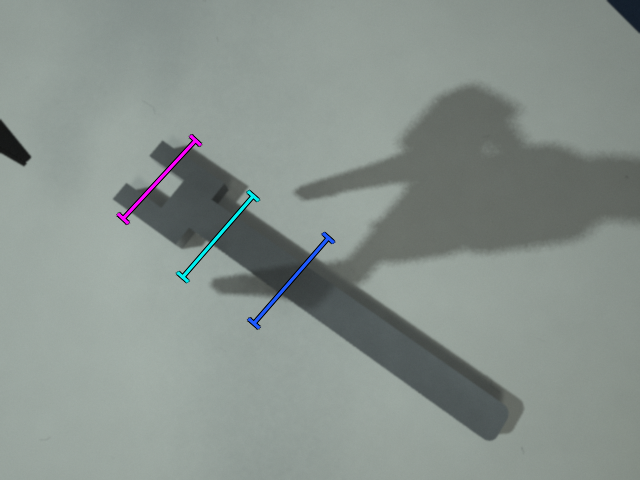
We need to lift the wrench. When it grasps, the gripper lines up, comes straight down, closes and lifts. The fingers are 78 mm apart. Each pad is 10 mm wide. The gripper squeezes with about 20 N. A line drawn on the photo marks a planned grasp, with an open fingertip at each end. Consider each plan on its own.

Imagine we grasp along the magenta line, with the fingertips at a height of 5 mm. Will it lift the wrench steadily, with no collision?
No.

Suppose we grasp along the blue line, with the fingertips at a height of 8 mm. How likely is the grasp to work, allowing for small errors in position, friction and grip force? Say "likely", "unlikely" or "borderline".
likely
